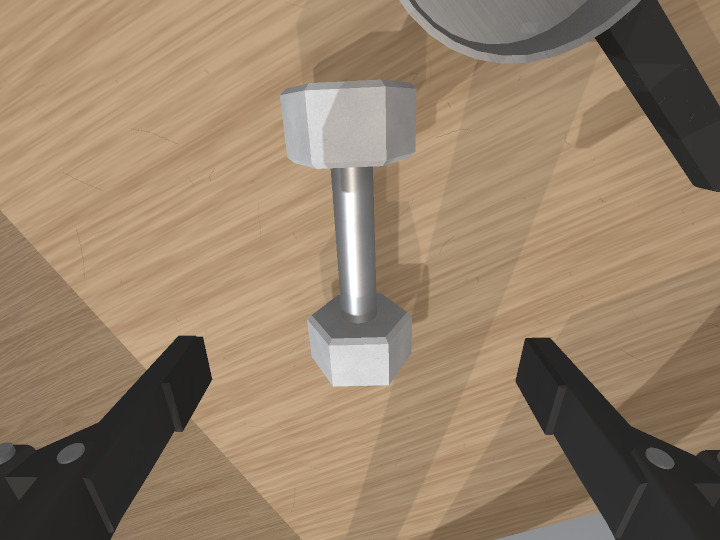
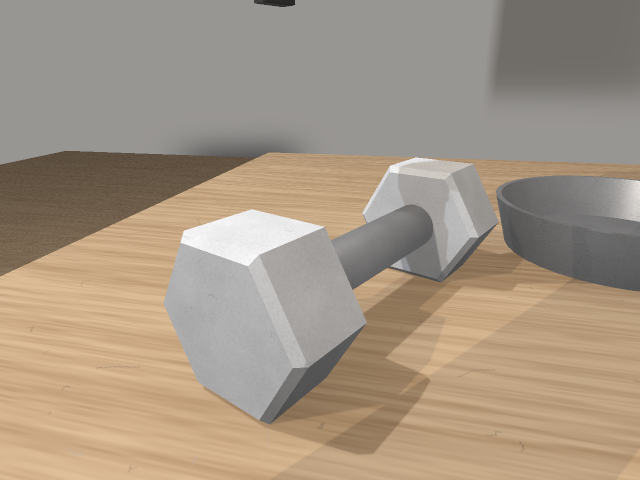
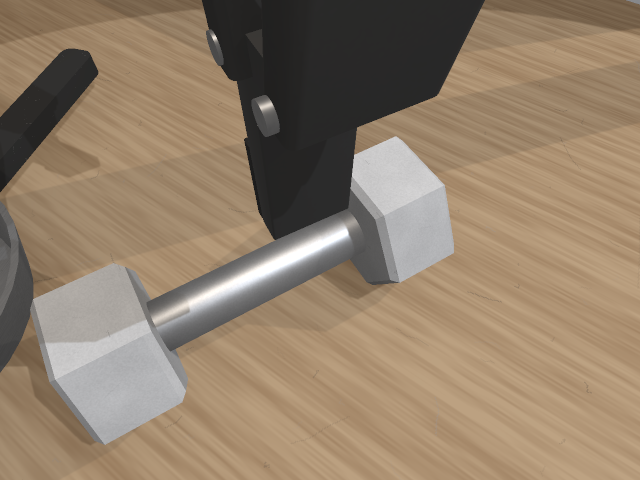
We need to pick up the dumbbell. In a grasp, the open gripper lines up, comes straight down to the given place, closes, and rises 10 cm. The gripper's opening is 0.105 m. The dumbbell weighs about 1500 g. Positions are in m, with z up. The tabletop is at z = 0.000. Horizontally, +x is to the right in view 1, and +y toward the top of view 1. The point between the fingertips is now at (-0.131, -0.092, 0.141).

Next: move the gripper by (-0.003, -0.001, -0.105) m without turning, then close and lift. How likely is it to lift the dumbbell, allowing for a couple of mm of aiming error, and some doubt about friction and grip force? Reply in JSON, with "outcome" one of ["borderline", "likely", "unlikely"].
{"outcome": "unlikely"}

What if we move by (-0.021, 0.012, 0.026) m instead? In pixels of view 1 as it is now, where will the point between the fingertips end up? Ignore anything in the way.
(281, 385)

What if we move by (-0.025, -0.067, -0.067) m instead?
(320, 378)

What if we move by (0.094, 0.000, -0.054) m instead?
(562, 287)

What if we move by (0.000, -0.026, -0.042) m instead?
(363, 348)

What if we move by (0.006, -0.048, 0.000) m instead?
(377, 457)

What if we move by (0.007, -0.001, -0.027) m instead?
(379, 317)

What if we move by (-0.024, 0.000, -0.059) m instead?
(314, 281)
